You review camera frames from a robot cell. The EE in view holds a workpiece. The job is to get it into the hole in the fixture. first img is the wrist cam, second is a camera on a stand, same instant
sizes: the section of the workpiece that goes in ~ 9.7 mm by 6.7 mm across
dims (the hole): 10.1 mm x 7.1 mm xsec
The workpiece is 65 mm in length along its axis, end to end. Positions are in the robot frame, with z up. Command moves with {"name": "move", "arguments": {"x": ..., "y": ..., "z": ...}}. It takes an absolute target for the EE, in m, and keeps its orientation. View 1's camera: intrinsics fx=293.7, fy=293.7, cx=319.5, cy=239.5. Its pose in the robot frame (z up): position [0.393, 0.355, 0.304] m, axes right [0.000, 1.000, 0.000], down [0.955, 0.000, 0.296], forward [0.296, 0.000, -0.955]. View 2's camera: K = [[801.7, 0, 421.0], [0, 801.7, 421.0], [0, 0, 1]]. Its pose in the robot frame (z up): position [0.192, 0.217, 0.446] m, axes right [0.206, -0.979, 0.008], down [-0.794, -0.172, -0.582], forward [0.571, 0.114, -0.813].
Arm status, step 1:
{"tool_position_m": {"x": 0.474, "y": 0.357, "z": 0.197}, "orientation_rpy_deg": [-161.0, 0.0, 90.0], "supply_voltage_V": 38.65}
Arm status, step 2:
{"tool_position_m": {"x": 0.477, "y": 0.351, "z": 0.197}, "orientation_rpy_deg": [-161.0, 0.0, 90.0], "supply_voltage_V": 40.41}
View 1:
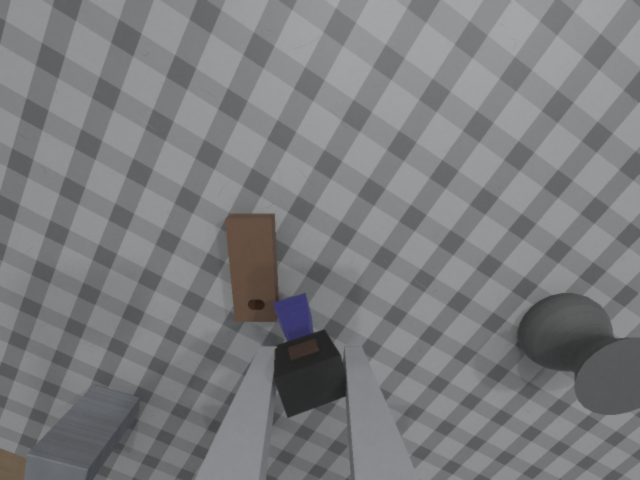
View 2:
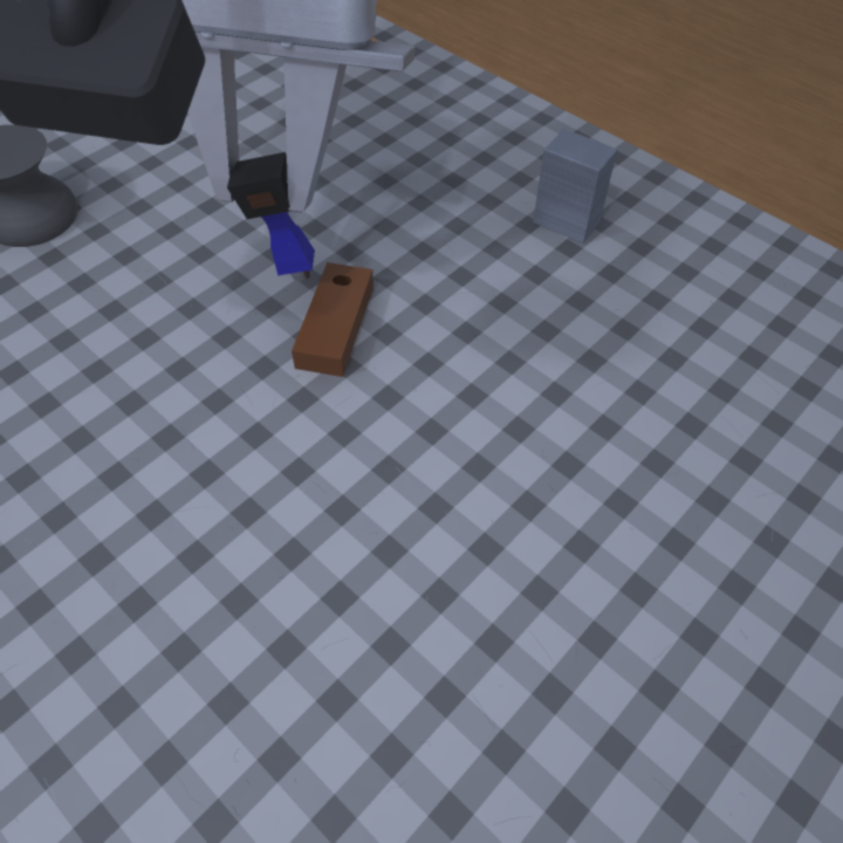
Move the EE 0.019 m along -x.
{"name": "move", "arguments": {"x": 0.458, "y": 0.351, "z": 0.197}}
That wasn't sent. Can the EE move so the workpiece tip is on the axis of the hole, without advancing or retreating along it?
{"name": "move", "arguments": {"x": 0.480, "y": 0.331, "z": 0.197}}
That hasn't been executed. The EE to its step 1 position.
{"name": "move", "arguments": {"x": 0.474, "y": 0.357, "z": 0.197}}
